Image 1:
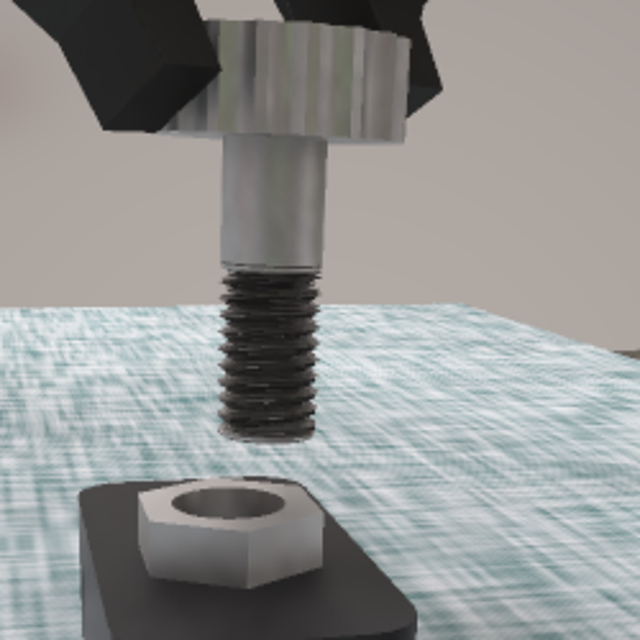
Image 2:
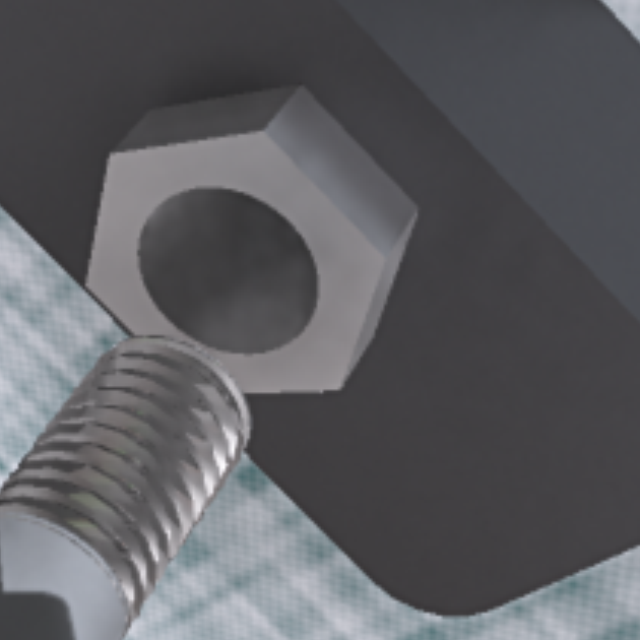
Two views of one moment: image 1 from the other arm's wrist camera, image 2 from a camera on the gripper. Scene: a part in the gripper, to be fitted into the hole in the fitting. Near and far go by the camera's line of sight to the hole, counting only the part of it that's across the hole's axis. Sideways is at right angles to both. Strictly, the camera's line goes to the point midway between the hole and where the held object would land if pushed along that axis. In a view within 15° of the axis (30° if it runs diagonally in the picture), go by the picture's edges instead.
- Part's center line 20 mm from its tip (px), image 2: [75, 540]
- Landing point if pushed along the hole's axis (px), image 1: [265, 492]
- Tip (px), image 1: [266, 434]
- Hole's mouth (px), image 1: [228, 502]
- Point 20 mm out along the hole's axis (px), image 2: [132, 397]

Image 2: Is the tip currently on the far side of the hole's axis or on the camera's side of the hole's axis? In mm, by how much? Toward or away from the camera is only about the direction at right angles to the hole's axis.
Far side, 7.8 mm

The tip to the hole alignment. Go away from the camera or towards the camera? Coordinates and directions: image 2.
Towards
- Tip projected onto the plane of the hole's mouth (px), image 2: [214, 345]
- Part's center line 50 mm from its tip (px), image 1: [276, 98]
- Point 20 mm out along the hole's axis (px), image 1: [229, 374]
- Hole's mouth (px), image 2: [225, 273]
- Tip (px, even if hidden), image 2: [173, 402]
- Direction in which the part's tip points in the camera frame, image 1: [-0.04, 0.96, 0.27]
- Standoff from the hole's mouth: 9.5 mm
